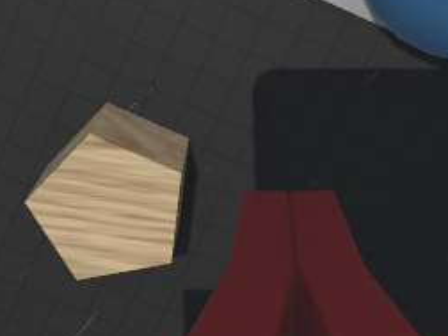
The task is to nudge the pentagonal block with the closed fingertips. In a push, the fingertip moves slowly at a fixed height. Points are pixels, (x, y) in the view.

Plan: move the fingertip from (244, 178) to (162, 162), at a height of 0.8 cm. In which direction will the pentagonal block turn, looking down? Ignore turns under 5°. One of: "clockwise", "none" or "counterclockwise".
counterclockwise
